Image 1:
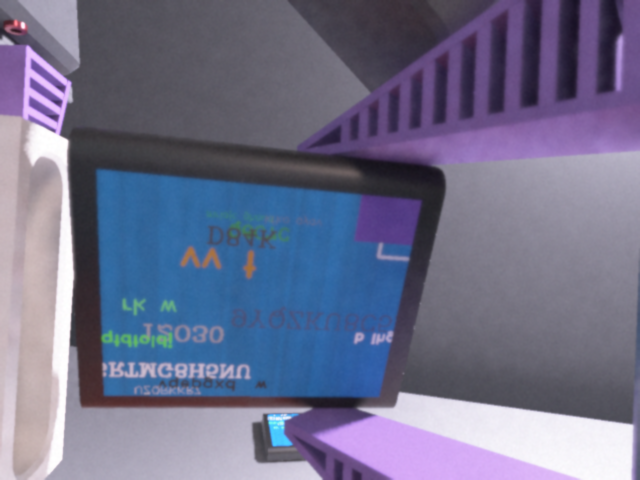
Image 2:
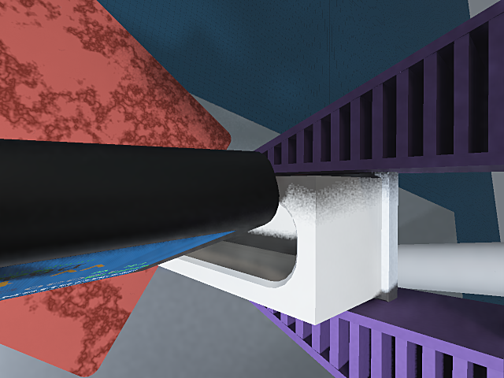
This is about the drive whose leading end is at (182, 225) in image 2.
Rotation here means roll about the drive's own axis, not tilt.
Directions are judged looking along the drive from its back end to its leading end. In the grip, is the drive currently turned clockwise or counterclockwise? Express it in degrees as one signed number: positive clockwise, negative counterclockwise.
-19.5
